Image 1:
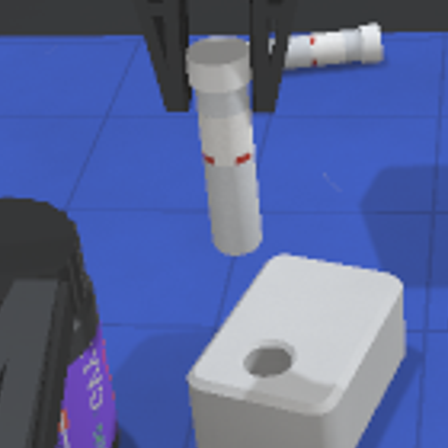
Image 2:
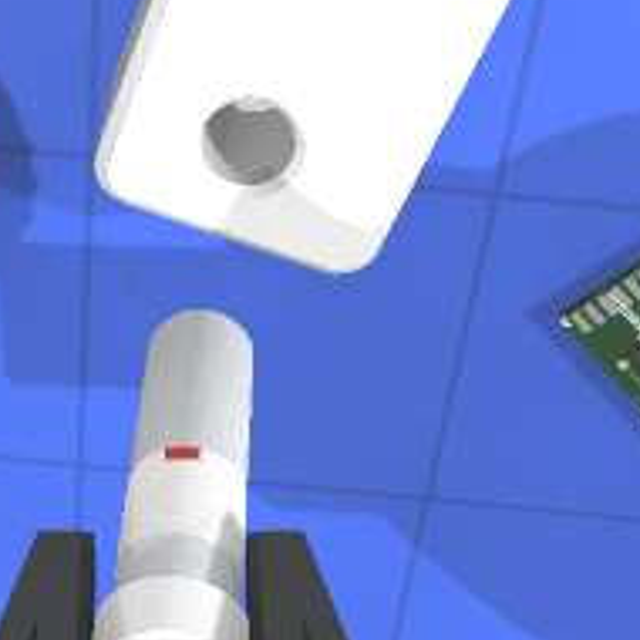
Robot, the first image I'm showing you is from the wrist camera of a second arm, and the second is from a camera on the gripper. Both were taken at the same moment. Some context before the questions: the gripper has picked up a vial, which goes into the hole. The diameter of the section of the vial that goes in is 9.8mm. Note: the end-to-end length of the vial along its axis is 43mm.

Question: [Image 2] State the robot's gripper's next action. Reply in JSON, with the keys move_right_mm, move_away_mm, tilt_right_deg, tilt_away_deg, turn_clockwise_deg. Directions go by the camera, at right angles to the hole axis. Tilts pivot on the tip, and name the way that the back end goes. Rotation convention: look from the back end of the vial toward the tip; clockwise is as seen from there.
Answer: {"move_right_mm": 2.9, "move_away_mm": -3.7, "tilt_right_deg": 0, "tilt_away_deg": 1, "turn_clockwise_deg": 0}
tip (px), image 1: (237, 242)
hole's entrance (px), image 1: (267, 357)
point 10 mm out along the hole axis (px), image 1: (263, 320)
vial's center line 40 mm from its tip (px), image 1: (219, 63)
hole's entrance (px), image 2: (247, 148)
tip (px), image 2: (201, 348)
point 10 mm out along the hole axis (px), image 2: (244, 195)
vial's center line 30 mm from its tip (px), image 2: (179, 568)
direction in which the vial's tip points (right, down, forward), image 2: [0.07, -0.63, 0.78]
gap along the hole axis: 32.5 mm
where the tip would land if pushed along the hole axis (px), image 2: (218, 176)
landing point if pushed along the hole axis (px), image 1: (251, 368)
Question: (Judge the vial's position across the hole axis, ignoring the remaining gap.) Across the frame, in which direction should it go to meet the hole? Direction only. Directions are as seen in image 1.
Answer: right
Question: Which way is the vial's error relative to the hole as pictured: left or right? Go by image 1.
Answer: Left
